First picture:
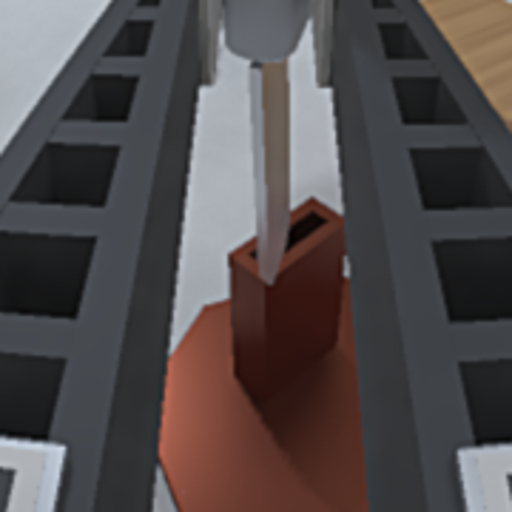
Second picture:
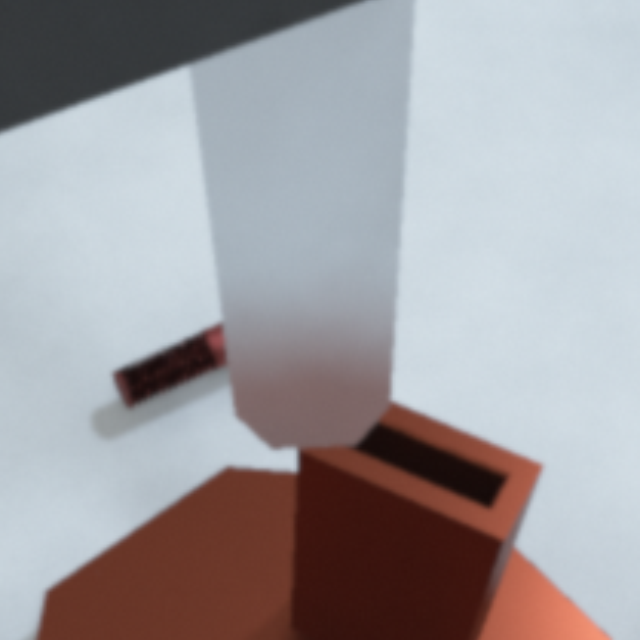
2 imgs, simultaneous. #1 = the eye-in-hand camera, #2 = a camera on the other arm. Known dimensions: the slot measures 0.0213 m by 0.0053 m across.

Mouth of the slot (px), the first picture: (290, 236)
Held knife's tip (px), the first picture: (276, 267)
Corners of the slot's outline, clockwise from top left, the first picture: (249, 253), (312, 209), (329, 220), (265, 266)
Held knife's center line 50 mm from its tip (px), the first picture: (270, 89)
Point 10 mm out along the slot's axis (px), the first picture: (290, 206)
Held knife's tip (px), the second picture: (313, 443)
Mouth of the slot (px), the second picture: (420, 456)
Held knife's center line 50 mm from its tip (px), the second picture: (301, 96)
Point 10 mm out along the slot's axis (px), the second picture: (430, 408)
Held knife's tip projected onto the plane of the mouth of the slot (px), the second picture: (312, 461)
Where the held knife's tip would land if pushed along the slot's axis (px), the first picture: (275, 278)
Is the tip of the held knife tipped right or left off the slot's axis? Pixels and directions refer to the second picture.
Right
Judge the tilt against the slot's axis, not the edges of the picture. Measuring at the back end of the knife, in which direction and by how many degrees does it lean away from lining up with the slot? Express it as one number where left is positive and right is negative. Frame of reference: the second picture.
+3°
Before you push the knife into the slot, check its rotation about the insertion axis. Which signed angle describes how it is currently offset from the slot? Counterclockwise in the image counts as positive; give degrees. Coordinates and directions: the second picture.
+30°
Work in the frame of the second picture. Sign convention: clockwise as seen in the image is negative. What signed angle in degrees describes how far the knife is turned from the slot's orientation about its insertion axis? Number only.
30
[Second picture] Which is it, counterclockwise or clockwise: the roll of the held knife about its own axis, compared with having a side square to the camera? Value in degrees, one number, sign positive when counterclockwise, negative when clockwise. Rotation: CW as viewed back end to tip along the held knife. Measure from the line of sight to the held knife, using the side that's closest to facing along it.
1
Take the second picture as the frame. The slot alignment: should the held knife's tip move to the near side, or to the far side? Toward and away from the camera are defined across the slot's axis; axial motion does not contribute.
Far side
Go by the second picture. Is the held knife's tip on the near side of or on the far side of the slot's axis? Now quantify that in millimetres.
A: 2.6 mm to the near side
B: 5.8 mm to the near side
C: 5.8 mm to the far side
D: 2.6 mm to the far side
A
